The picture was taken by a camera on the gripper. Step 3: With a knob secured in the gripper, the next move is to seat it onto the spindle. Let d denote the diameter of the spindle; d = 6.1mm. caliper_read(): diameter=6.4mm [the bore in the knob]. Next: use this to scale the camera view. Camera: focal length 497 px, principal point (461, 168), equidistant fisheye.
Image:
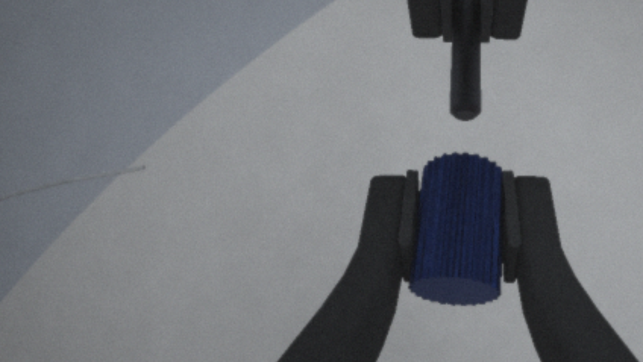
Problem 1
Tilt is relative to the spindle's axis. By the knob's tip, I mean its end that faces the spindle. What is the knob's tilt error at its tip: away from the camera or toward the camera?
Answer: The tip is off by 10° away from the camera.
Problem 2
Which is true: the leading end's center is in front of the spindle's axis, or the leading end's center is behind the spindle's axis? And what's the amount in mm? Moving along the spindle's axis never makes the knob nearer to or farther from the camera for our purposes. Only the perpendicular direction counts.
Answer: 3.4 mm behind
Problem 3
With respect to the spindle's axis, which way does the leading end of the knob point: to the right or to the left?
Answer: Right
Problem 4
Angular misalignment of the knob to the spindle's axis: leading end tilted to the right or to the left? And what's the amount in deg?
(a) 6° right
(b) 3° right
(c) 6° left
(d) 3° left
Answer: b
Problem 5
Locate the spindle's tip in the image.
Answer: (465, 116)
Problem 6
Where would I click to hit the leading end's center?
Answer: (463, 175)
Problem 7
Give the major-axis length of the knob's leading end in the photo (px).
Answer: 76
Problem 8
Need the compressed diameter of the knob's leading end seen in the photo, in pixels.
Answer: 40
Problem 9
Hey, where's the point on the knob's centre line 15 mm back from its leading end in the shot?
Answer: (457, 248)
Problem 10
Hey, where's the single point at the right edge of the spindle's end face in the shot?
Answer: (475, 116)
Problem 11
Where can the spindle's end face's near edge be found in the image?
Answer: (465, 110)
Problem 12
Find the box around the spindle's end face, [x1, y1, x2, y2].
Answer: [454, 110, 475, 121]
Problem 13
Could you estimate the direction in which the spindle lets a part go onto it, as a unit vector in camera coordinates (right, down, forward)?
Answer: [0.02, -0.92, 0.38]
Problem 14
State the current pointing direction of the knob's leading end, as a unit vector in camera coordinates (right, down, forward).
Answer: [0.07, -0.84, 0.54]
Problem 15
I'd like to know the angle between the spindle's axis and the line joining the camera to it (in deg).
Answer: 62
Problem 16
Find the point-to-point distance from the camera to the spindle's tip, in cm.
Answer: 9.4 cm
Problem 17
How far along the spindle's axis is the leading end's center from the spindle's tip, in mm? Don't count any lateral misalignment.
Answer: 10.7 mm
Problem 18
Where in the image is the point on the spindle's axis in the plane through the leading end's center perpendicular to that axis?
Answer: (464, 168)
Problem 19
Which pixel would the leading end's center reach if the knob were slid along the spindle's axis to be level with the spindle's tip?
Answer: (464, 124)
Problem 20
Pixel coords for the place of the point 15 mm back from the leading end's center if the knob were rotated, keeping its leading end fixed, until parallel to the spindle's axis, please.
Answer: (462, 253)
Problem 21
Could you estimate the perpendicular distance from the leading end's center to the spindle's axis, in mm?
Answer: 3.4
